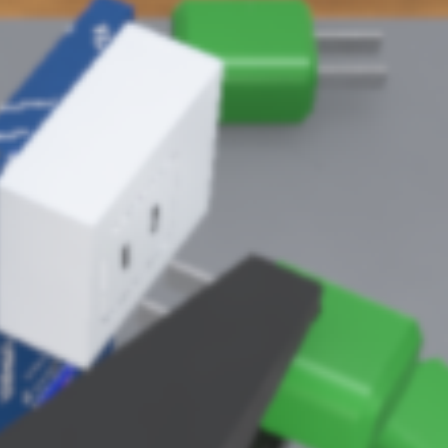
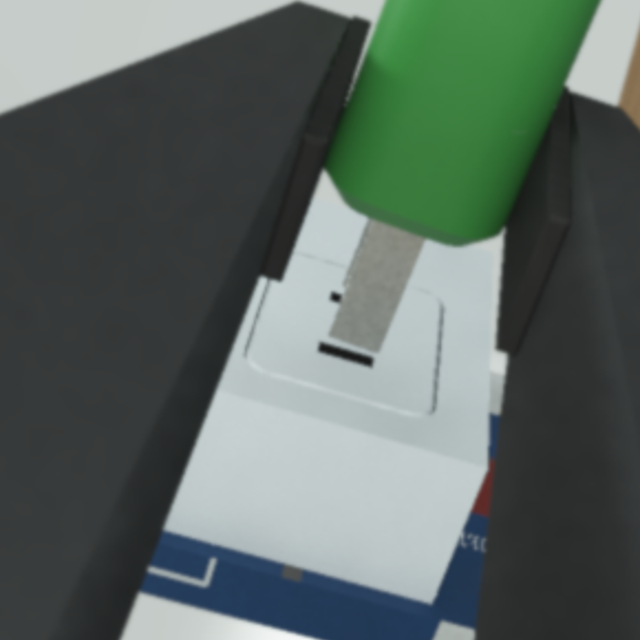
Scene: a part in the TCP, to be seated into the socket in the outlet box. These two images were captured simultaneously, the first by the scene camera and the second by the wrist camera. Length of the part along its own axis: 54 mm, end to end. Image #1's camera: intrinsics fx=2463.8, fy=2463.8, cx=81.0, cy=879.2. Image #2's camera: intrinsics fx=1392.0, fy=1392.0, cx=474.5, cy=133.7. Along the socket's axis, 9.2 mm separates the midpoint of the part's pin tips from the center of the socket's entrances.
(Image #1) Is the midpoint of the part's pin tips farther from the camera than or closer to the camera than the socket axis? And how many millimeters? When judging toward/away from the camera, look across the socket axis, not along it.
closer, 8.2 mm
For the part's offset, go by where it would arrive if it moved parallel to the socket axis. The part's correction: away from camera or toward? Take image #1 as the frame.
Away from the camera.
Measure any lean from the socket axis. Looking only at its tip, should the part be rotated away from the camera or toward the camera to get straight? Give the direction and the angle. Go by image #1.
Away from the camera, 4°
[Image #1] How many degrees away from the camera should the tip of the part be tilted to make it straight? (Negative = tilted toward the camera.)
4°
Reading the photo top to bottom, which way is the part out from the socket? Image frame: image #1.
Toward the bottom
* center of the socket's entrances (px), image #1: (140, 237)
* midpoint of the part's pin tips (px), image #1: (151, 291)
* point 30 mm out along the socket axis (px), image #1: (269, 294)
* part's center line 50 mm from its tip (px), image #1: (376, 389)
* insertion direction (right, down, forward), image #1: [-0.87, -0.44, 0.23]
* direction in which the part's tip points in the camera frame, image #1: [-0.89, -0.43, 0.17]
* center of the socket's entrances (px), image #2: (351, 328)
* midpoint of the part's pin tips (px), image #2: (359, 317)
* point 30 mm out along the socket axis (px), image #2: (419, 129)
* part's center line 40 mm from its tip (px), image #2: (478, 20)
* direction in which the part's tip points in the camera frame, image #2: [-0.36, 0.87, 0.34]
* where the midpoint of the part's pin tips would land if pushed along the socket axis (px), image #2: (338, 378)
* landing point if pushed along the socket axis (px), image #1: (111, 273)
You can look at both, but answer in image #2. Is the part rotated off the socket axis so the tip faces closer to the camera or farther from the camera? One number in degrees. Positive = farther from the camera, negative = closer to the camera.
-3
